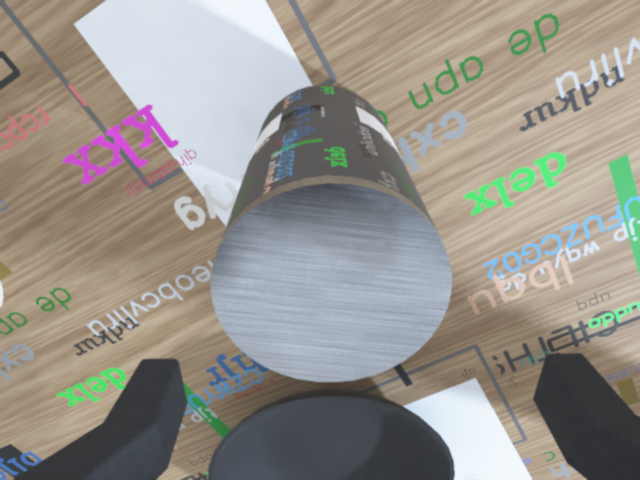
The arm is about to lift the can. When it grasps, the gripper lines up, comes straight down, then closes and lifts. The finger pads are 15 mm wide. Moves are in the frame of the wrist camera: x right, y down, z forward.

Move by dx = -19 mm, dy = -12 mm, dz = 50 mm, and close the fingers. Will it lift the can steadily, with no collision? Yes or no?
No

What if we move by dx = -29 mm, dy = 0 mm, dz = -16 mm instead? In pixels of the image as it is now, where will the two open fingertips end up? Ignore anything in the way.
(10, 409) and (431, 403)

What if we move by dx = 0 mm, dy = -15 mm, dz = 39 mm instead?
(219, 295) and (481, 292)

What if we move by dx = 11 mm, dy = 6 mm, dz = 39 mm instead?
(254, 362) and (515, 359)

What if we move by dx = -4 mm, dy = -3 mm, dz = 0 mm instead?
(165, 369) and (521, 365)
